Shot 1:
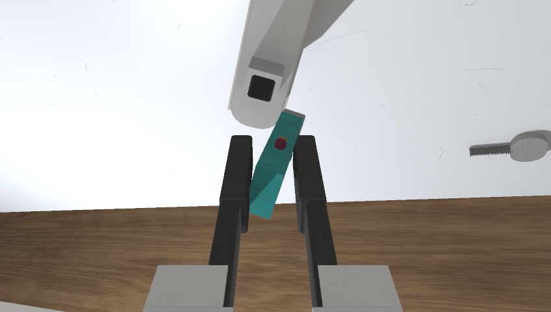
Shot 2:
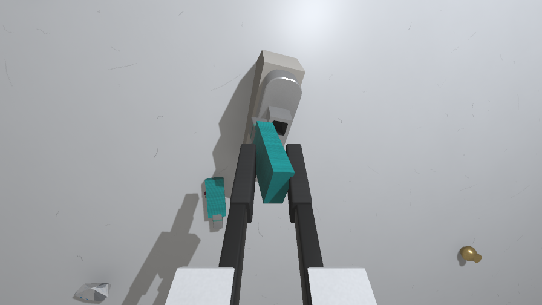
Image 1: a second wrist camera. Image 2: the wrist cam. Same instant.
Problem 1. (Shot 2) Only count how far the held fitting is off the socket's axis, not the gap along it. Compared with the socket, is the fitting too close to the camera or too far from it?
Too close
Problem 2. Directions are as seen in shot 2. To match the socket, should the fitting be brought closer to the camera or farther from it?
Farther
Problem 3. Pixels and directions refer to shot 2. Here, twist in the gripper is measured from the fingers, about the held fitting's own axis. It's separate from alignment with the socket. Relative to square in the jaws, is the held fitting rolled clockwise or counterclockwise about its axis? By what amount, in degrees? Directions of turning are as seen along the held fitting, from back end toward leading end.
clockwise, 14°
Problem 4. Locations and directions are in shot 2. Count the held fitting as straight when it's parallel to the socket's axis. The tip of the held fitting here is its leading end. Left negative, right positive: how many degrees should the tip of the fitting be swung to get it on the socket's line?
8°
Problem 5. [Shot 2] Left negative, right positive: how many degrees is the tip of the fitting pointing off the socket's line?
-8°
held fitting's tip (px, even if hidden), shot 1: (292, 120)
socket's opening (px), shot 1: (261, 88)
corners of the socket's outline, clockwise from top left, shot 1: (252, 74), (275, 81), (269, 101), (247, 95)
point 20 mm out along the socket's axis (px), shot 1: (256, 107)
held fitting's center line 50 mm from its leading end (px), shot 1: (265, 186)
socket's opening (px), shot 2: (278, 128)
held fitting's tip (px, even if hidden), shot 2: (257, 124)
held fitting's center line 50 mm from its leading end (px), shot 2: (276, 182)
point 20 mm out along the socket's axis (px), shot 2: (281, 145)
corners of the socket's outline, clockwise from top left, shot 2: (273, 120), (287, 123), (283, 135), (269, 133)
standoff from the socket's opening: 11.1 mm
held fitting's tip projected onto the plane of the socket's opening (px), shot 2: (256, 116)
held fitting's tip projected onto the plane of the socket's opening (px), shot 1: (293, 110)
